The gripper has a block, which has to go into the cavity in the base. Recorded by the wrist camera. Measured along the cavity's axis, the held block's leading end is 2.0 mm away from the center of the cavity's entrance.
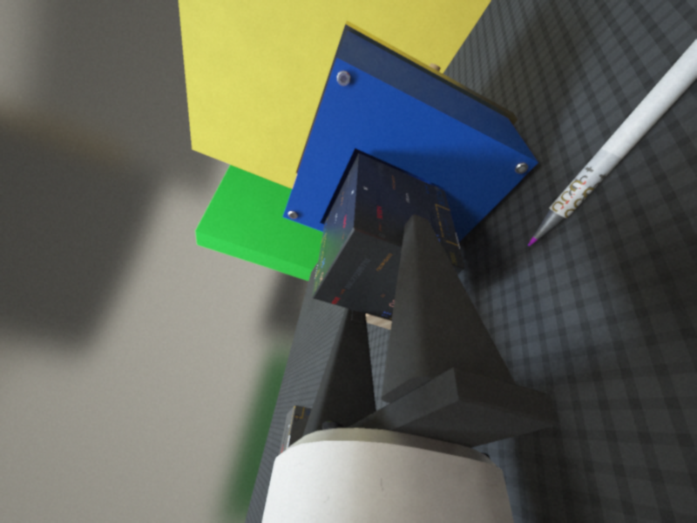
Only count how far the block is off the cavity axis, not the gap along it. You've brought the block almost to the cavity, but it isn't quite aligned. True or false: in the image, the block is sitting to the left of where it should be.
False
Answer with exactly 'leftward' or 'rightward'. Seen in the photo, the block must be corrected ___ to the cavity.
leftward
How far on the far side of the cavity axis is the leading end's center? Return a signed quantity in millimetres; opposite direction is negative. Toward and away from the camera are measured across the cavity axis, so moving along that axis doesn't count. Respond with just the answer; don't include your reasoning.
-1.0
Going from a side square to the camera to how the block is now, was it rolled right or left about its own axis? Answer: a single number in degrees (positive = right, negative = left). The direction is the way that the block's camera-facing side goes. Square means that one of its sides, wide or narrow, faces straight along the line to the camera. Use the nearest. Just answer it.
28
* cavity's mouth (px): (378, 207)
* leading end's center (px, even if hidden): (380, 207)
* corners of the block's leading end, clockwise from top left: (359, 154), (442, 190), (396, 248), (325, 222)
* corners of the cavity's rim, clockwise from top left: (354, 147), (445, 188), (396, 251), (319, 222)
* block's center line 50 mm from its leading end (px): (381, 275)
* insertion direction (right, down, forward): [0.08, -0.73, 0.68]
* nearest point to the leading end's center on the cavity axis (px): (378, 209)
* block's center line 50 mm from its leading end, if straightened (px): (379, 274)
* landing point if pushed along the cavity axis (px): (380, 205)
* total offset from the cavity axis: 1.7 mm
